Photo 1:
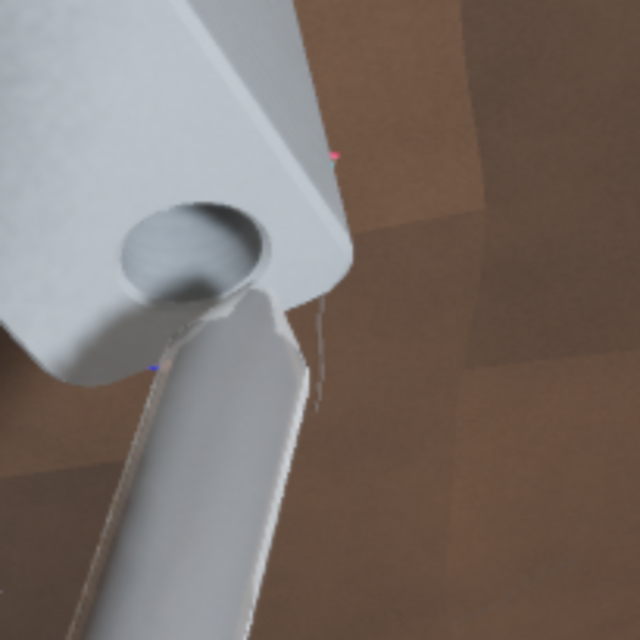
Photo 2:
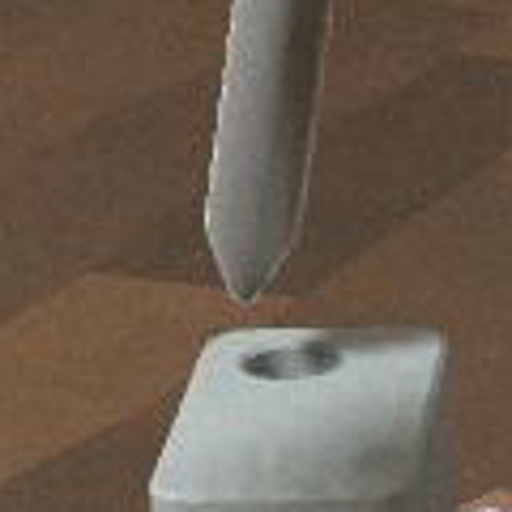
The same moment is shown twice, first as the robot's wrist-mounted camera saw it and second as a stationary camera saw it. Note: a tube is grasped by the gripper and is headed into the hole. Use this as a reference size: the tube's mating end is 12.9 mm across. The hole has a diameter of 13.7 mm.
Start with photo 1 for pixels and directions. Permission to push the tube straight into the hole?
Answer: Not yet. Tilt the tube's tail end 16° right and 10° to the far side, pivoting on its tip. Shift the tube 5.4 mm left and 3.2 mm to the far side. Then push it straight in.
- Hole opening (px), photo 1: [191, 259]
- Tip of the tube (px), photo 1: [257, 295]
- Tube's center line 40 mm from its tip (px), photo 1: [167, 603]
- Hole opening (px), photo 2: [292, 359]
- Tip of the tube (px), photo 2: [242, 297]
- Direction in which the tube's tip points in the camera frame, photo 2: [-0.17, 0.84, 0.52]
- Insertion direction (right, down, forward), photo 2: [0.03, 0.96, 0.29]
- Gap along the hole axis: 9.5 mm
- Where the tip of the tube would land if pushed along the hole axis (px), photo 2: [246, 363]
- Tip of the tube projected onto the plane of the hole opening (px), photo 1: [244, 225]
